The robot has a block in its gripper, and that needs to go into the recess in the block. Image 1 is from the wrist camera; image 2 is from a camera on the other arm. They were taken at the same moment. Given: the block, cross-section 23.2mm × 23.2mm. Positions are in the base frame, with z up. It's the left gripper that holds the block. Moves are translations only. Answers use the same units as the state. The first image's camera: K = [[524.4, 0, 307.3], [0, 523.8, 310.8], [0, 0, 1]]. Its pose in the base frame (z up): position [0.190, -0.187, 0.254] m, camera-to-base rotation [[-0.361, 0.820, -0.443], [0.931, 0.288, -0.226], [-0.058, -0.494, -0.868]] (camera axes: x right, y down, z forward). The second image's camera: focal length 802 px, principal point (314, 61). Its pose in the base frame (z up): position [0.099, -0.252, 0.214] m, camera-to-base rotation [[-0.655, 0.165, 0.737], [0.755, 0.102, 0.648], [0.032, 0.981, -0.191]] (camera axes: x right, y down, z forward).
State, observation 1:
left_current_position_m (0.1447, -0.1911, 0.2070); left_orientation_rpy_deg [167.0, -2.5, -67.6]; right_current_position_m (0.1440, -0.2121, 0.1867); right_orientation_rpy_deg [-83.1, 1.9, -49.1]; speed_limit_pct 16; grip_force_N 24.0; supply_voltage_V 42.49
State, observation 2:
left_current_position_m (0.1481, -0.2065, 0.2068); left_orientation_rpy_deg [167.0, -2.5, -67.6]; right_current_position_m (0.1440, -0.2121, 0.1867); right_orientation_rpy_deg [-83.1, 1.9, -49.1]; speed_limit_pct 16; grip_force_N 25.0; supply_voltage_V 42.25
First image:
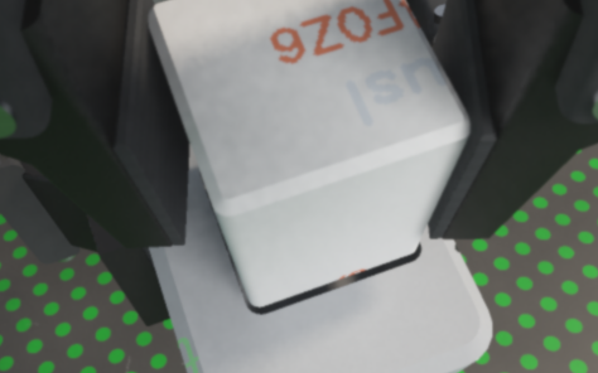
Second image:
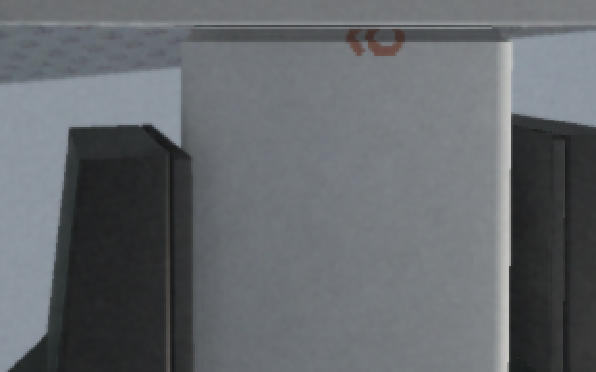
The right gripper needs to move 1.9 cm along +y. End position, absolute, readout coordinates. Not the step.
(0.1440, -0.1931, 0.1867)
